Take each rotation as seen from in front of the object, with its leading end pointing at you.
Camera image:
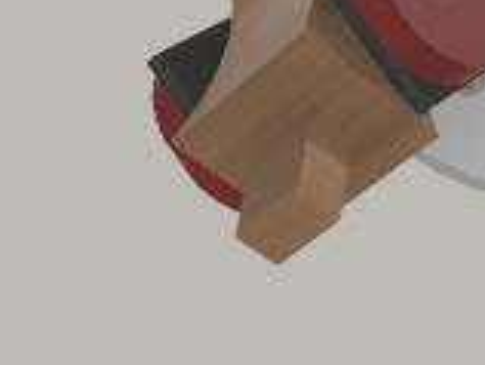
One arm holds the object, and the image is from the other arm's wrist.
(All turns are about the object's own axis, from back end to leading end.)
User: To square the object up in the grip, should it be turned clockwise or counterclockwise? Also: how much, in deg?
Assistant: Clockwise, 2 deg
